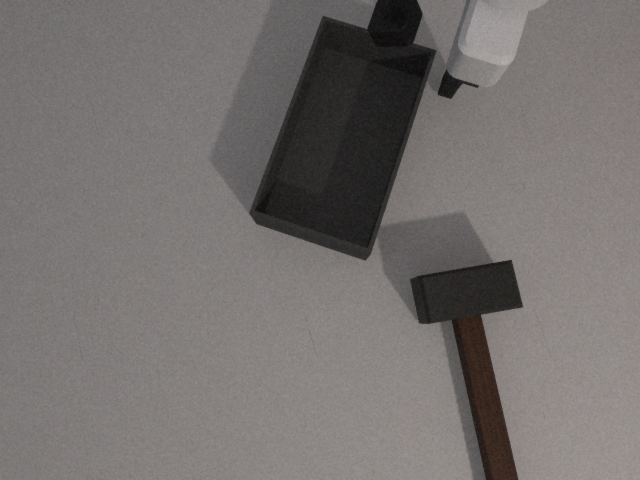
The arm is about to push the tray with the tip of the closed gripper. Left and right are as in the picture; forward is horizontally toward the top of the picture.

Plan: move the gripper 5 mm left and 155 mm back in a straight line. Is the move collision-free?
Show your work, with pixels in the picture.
Path of the gripper's tip: (447, 87) to (449, 232)
Height above the table: 6 mm to 6 mm
Nothing is in the way.
Answer: Yes.
